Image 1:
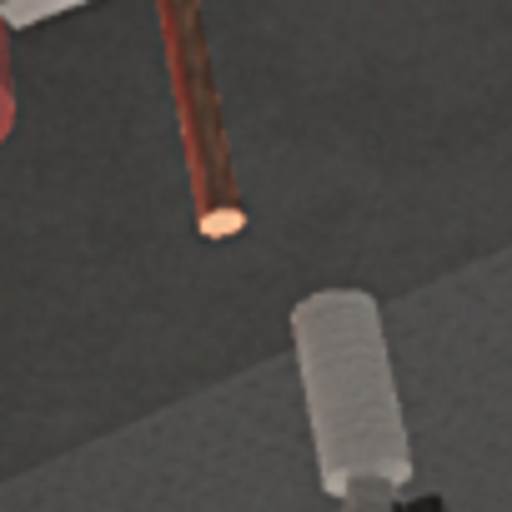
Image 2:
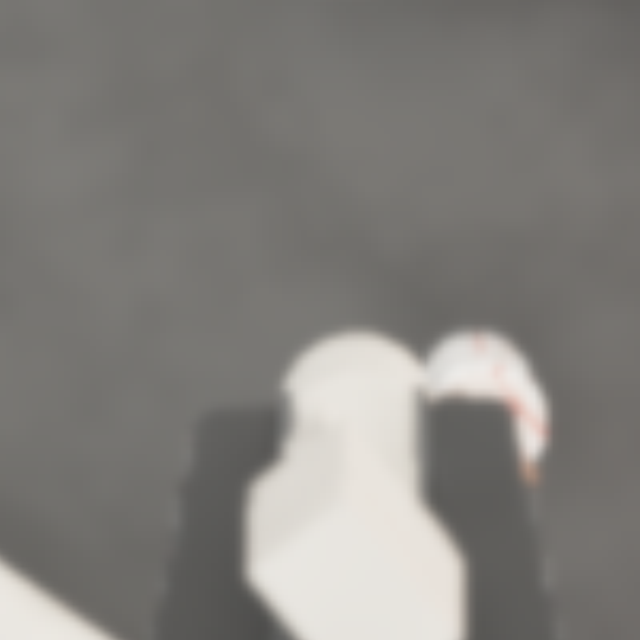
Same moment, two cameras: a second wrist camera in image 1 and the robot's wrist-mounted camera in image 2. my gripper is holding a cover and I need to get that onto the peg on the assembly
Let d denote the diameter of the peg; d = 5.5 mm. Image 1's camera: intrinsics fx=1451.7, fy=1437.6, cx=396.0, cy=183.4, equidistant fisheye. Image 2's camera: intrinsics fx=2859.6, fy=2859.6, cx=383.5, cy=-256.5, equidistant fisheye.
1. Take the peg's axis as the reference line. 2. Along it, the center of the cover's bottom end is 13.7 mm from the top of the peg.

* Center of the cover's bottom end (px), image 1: (332, 310)
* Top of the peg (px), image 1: (222, 223)
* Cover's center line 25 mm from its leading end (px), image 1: (372, 496)
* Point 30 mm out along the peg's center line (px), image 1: (269, 441)
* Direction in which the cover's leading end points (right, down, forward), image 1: [-0.20, -0.81, 0.56]
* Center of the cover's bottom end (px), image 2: (357, 410)
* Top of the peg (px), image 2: (495, 476)
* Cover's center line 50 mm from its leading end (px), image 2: (355, 537)
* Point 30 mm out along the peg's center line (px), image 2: (506, 526)
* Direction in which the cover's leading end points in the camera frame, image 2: [-0.01, 0.10, 0.99]
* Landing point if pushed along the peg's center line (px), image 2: (362, 395)
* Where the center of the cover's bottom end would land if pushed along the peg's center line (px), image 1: (309, 217)

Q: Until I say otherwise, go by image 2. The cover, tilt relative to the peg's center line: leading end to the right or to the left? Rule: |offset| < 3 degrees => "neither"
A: neither

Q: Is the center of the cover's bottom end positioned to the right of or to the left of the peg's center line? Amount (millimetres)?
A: Left, 9.6 mm

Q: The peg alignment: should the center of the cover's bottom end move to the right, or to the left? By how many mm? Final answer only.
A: Right, 9.6 mm

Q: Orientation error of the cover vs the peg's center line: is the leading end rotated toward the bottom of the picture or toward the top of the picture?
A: Up

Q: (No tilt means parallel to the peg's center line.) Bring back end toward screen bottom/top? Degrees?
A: Toward screen top, 3°

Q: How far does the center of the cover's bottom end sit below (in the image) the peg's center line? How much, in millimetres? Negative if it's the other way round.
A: -5.9
